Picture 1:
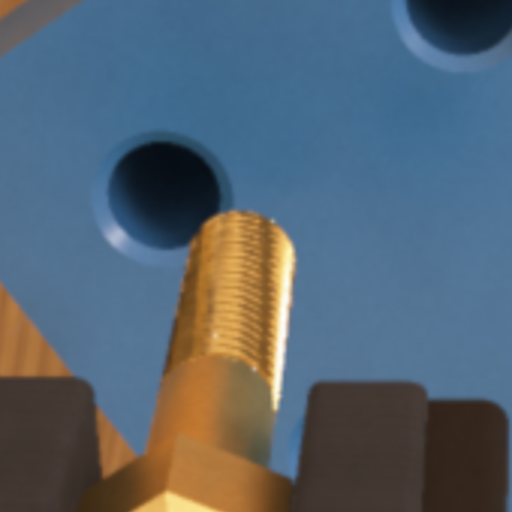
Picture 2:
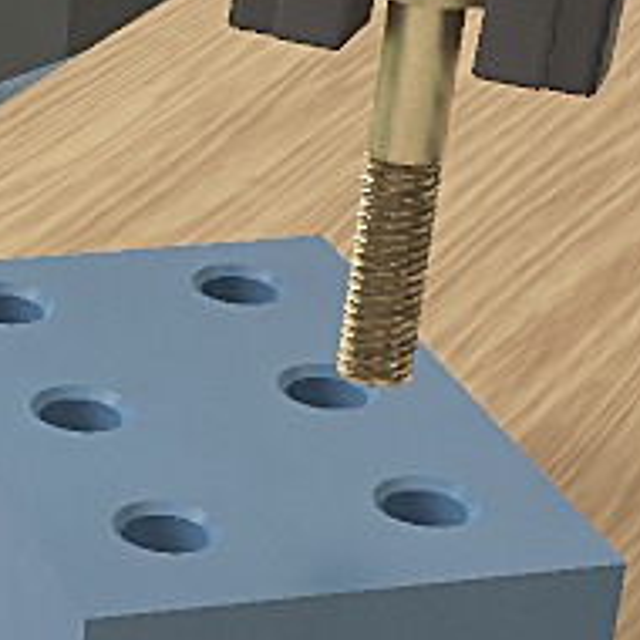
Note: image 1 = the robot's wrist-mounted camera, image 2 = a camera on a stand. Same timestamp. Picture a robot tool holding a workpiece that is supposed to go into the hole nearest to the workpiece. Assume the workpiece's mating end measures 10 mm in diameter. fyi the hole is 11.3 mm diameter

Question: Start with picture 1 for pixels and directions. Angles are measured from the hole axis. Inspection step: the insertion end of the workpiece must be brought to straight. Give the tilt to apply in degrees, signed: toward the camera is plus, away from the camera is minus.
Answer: -6°

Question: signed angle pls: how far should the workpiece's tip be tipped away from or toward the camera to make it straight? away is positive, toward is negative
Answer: +6°

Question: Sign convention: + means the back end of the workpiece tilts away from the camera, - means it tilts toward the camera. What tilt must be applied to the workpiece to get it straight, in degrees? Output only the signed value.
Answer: -6

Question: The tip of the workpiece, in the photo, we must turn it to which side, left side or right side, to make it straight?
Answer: right

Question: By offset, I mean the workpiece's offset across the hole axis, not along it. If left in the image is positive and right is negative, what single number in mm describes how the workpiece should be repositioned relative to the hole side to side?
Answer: +8.8 mm

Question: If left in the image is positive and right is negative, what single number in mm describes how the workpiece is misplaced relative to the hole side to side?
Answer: -8.8 mm

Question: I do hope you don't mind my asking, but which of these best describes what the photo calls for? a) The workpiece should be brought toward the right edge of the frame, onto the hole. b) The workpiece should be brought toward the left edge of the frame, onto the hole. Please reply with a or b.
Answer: b
